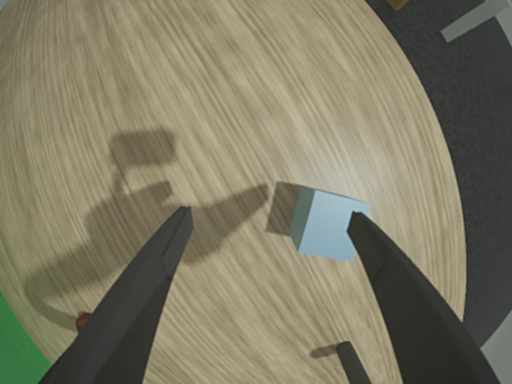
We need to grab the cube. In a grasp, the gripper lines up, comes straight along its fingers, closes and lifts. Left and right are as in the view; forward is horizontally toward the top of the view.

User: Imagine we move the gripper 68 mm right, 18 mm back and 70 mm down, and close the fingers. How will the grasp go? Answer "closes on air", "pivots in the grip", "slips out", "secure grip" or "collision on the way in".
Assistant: secure grip

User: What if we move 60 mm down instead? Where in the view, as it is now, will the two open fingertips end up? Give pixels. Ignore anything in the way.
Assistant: [213, 200] and [319, 204]

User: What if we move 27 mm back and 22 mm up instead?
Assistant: [184, 279] and [358, 280]

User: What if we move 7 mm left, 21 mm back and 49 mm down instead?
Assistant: [203, 228] and [314, 231]

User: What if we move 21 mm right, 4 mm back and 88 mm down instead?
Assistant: [241, 200] and [331, 202]
